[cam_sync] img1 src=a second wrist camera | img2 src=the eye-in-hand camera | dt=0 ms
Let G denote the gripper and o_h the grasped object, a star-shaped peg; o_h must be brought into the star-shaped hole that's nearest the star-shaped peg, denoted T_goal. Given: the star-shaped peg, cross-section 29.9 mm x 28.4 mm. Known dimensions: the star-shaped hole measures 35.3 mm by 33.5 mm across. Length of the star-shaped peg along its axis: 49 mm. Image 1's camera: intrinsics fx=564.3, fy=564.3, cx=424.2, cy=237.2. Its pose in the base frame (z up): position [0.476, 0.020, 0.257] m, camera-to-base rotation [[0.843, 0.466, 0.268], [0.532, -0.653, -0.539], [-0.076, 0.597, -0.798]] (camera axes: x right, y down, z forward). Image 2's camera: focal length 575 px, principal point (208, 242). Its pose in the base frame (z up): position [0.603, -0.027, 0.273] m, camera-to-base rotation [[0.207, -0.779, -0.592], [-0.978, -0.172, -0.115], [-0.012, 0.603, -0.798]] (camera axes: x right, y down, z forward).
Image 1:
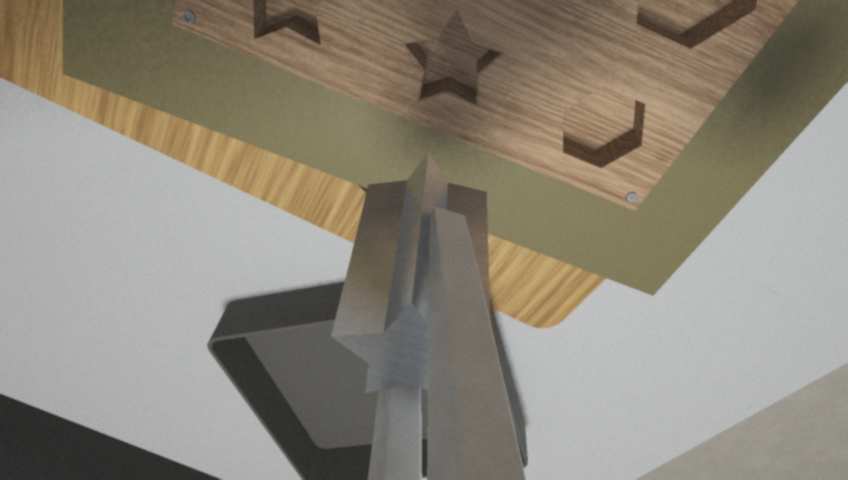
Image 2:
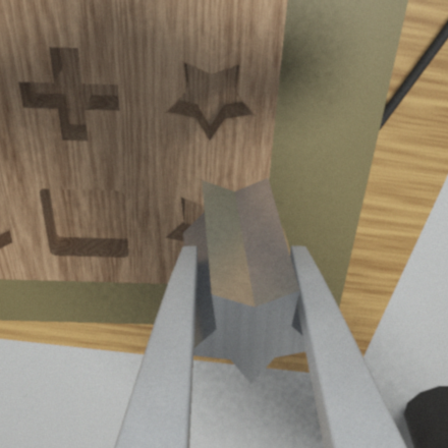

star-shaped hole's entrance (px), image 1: (451, 64)
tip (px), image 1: (426, 203)
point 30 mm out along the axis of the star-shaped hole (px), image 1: (447, 97)
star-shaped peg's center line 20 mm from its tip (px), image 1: (421, 256)
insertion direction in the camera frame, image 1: [0.08, -0.60, 0.80]
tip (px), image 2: (234, 217)
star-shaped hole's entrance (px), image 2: (210, 100)
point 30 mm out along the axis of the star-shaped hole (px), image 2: (210, 134)
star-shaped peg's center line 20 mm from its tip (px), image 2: (240, 258)
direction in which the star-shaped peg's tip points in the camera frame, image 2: [-0.05, -0.58, 0.82]
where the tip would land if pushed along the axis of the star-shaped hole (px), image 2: (229, 101)
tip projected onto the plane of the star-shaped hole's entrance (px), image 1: (442, 82)
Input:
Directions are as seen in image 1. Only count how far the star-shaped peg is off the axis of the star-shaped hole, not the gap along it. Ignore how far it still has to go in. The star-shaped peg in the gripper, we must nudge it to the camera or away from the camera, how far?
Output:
To the camera, 7 mm.
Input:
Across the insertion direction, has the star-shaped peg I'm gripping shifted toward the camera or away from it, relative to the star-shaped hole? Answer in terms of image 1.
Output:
It has shifted away from the camera.
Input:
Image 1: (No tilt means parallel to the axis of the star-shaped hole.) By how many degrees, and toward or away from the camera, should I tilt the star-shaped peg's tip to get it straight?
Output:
4 degrees, away from the camera.
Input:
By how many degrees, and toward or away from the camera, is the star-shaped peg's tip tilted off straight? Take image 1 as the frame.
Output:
4 degrees, toward the camera.
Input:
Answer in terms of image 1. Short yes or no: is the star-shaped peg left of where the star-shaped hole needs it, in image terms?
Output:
Yes
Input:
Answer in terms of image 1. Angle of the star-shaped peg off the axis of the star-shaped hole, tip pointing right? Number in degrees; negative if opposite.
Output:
-1
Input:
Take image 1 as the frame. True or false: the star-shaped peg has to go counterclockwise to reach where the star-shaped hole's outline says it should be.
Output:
False.
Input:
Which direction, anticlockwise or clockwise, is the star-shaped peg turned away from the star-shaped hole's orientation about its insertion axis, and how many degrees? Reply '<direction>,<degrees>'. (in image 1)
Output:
anticlockwise,2
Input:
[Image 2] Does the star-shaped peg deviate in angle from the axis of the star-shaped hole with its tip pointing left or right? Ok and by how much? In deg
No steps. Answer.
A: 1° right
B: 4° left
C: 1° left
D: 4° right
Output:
B
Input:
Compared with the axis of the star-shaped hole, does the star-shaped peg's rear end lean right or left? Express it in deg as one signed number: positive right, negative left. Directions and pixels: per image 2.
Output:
4
